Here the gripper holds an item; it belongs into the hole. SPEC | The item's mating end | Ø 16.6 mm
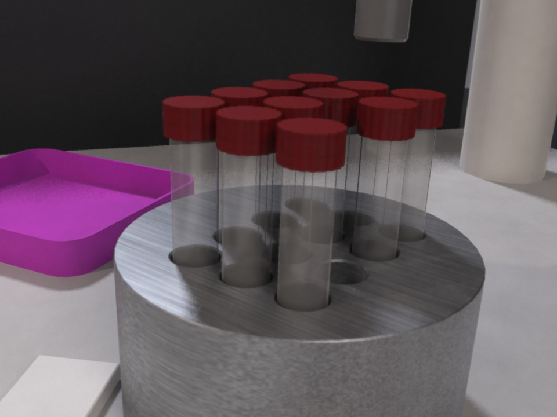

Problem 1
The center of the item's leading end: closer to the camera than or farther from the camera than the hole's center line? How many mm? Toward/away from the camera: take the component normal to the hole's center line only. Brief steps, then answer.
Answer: Tip at [380, 40], hole at [341, 271]
Gap along the axis ≈ 79.7 mm
Pushed straight in, it lands at [359, 271]
Its miss has a component of 1.8 px farther from the camera
Scale that way ≈ 1.25 px/mm
Offset = 1.8 / 1.25 = 1.4 mm
Final answer: 1.4 mm farther
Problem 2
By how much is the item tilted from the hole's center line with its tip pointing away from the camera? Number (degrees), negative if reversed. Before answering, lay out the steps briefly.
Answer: If it were straight, the item would be seen about 84° from end-on
It's seen about 86° from end-on
Its top leans 86 - 84 = 2° farther from the camera, so its tip points closer to the camera
Final answer: -2
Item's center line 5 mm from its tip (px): [382, 23]
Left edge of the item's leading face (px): [356, 38]
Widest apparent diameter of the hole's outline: 53 px
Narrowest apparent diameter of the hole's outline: 23 px
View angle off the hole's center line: 64 degrees
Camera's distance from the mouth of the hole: 23.0 cm
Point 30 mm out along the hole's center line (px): [347, 191]
